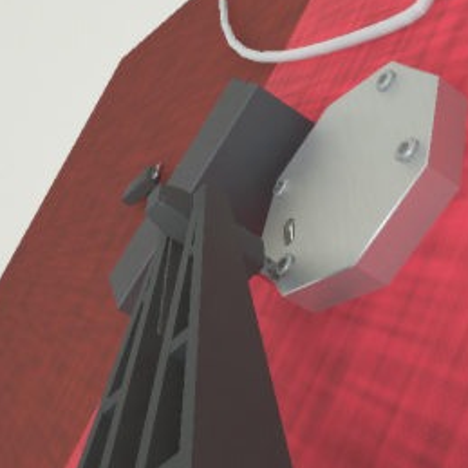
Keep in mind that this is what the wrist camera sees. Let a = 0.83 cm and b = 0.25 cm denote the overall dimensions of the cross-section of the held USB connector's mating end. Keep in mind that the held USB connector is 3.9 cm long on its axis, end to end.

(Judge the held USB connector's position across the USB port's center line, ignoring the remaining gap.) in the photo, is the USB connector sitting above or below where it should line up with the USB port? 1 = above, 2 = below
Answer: 2
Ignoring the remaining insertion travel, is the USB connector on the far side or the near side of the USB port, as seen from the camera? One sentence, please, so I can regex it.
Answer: It is on the near side.
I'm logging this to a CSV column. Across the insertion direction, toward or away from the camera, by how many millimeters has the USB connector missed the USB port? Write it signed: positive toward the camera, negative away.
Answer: 6.7
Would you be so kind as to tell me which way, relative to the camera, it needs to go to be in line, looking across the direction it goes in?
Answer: Away from the camera
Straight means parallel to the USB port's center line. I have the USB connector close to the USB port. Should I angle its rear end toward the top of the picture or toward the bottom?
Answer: Bottom
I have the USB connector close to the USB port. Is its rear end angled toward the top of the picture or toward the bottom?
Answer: Top
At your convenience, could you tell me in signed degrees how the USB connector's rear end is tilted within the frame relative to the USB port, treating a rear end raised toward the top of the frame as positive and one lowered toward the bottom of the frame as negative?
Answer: +2.2°
